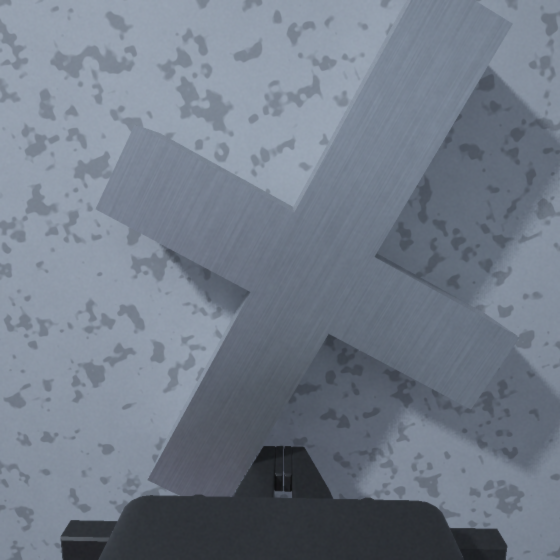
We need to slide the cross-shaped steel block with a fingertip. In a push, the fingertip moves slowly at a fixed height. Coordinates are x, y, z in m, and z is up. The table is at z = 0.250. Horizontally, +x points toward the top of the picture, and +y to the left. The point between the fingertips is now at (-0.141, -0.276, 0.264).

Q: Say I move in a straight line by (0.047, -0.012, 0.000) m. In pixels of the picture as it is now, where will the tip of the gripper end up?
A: (324, 303)

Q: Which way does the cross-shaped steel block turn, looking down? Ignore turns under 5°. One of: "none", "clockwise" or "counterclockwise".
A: none

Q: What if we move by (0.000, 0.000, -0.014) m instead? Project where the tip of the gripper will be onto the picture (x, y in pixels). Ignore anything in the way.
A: (285, 431)
